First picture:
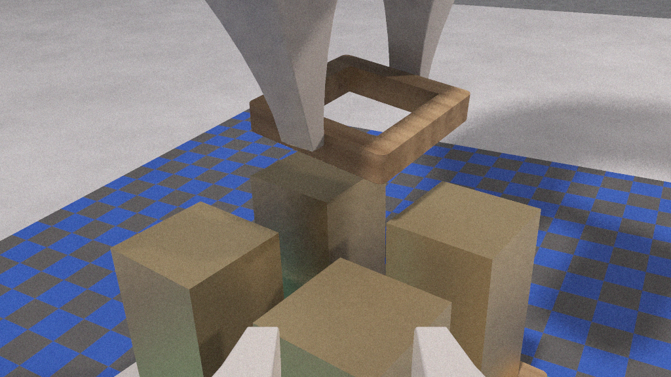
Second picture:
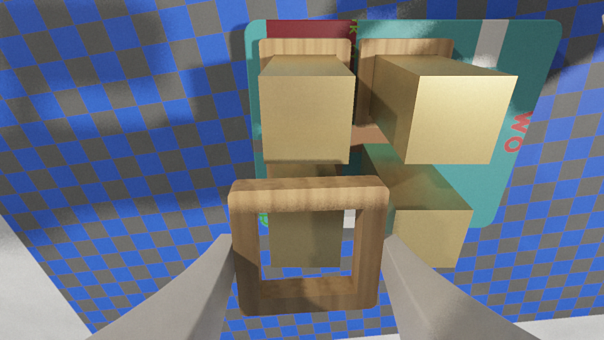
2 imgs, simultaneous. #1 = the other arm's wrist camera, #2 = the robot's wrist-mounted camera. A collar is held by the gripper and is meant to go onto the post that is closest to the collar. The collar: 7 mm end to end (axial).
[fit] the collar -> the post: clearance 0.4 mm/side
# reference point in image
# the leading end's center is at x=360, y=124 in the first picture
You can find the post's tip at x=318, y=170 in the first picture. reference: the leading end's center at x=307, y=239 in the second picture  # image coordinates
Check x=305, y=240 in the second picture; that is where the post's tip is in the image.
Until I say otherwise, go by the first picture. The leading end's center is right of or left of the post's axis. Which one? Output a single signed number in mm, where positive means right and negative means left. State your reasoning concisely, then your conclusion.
Leading end at x=360, y=124, post at x=318, y=170
Gap along the axis ≈ 15.1 mm
Pushed straight on, it lands at x=361, y=183
Its miss has a component of 42.2 px right
Scale that way ≈ 4.1 px/mm
Offset = 42.2 / 4.1 = 10.3 mm
So: 10.3
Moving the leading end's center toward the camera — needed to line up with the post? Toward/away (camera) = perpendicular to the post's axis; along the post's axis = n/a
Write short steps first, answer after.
The first picture: leading end at x=360, y=124, post at x=318, y=170
The second picture: leading end at x=307, y=239, post at x=305, y=240
Let g be the gap along the axis, d the offset away from the first picture's camera, and s the offset to the right in the first picture
s ≈ 10.3 mm
In the first picture it looks 9.9 mm out along the axis: 0.9 g + 0.43 d - 0.02 s = 9.9
In the second picture it looks 0.4 mm across the axis (right is positive): -0.8 d - 0.6 s = 0.4
Solving: g = 15.2 mm, d = -8.2 mm
So: No
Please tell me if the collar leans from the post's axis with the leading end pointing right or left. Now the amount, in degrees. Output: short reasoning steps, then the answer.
Leading end at x=360, y=124
10 mm back along its center line: x=362, y=84
If it were straight, that would be at x=360, y=82
The difference has a component of 1.8 px right
At about 4.57 px/mm, that's 1.8 / 4.57 = 0.4 mm
Its rear end leans asin(0.4 / 10) = 2° that way, so its leading end points left
So: Left, 2°
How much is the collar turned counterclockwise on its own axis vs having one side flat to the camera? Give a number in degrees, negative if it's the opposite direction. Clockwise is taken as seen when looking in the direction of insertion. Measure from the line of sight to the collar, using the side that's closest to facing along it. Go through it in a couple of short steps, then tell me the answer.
Across its leading end, its midline runs from x=300, y=102 to x=429, y=150
Square to the camera, that would run from x=281, y=122 to x=440, y=127
So it's rolled about 35° clockwise
So: -35
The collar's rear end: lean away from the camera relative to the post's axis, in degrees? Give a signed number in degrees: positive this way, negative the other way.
-7
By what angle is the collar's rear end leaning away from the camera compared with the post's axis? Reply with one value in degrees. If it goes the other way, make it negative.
-7
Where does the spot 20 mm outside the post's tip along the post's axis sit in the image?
x=315, y=93
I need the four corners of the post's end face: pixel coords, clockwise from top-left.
x=250, y=175, x=312, y=143, x=385, y=164, x=326, y=202
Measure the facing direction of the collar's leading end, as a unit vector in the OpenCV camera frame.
[-0.01, 0.83, 0.56]
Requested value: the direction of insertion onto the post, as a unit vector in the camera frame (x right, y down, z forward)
[0.03, 0.89, 0.46]
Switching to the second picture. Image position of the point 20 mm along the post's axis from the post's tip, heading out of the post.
x=306, y=290
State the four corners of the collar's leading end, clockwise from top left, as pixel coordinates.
x=231, y=179, x=380, y=174, x=368, y=289, x=243, y=296
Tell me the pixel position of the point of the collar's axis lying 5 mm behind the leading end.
x=308, y=251
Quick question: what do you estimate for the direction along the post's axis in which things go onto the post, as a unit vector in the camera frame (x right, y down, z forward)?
[0.00, -0.46, 0.89]
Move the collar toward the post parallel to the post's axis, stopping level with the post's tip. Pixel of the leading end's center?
x=306, y=207
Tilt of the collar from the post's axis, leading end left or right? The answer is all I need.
Left
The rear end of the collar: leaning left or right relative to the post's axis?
Right
